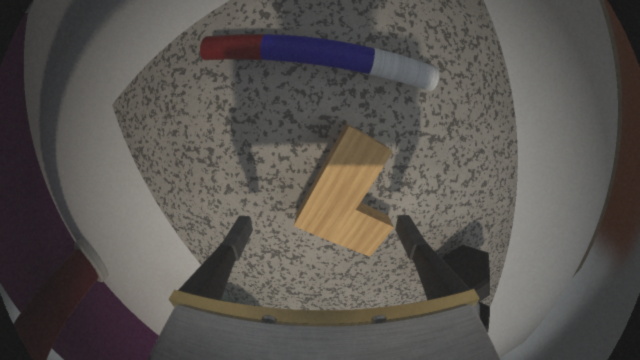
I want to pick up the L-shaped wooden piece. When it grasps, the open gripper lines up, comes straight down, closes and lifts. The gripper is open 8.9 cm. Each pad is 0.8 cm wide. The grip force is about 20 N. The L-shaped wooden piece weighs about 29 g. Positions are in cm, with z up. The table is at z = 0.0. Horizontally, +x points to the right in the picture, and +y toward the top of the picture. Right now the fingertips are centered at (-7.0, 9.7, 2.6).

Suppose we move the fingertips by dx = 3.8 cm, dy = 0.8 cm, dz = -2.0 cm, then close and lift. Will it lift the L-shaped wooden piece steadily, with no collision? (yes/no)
no

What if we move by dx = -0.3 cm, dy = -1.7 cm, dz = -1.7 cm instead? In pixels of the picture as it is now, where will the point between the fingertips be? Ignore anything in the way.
(319, 231)
